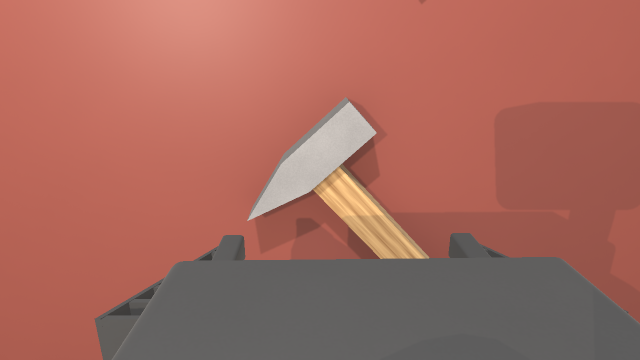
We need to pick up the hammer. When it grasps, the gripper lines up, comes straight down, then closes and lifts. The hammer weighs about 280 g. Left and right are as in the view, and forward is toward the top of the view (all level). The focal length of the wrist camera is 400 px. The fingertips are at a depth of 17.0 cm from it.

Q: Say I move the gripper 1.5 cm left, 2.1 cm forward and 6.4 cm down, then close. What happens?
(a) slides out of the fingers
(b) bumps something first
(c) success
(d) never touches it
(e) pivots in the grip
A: c

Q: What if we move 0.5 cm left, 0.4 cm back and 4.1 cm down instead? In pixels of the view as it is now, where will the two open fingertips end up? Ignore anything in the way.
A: (247, 217) and (412, 216)

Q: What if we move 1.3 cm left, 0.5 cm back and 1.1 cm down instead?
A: (219, 244) and (410, 243)
